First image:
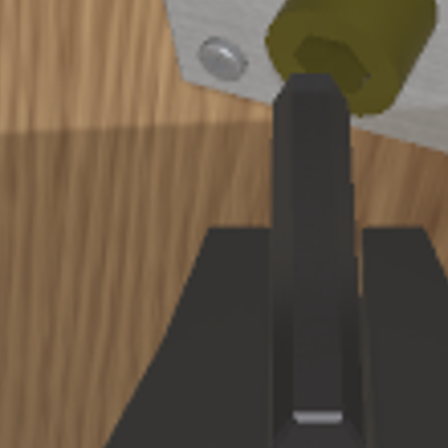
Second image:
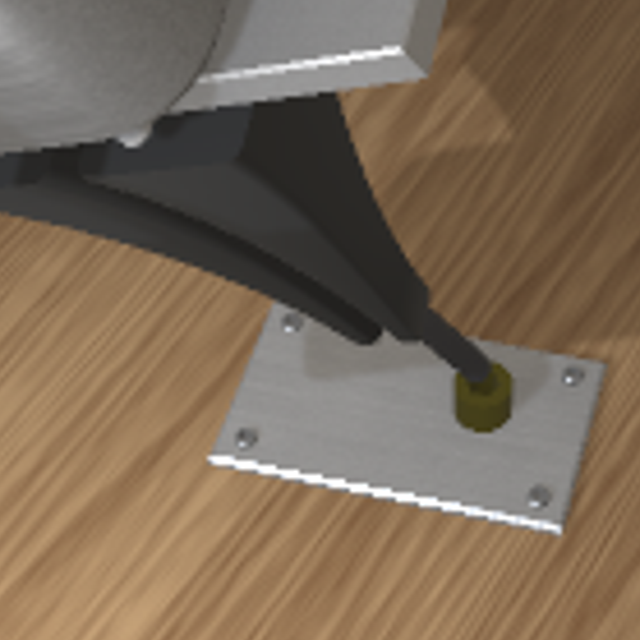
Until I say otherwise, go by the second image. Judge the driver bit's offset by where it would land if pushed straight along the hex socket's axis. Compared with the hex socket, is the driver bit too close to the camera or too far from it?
Too close
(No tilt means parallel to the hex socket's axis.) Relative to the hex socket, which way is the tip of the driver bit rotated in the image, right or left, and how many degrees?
Right, 29.7 degrees
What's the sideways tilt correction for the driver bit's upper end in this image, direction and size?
Right, 29.7°
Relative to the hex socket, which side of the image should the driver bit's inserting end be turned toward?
Left
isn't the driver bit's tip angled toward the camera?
no
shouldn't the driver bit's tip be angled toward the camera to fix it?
yes
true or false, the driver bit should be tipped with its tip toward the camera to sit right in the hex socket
true
